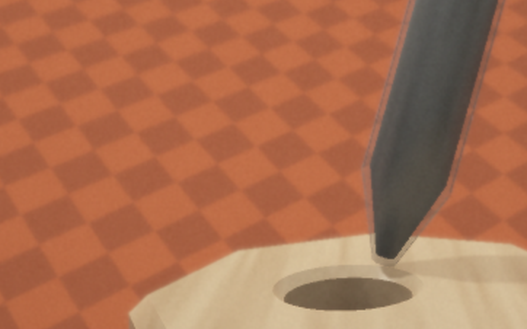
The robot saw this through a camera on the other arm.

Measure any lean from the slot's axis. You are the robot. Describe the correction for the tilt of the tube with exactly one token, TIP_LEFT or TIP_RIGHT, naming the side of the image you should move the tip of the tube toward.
TIP_RIGHT
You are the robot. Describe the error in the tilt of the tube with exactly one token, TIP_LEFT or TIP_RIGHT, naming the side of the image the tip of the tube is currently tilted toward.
TIP_LEFT
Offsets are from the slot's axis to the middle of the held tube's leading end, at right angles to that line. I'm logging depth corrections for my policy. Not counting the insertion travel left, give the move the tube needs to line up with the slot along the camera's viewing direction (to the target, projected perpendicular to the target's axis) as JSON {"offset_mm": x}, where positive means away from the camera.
{"offset_mm": -7}
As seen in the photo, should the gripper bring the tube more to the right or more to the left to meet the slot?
It should bring it more to the left.
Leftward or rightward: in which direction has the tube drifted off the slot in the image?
Rightward
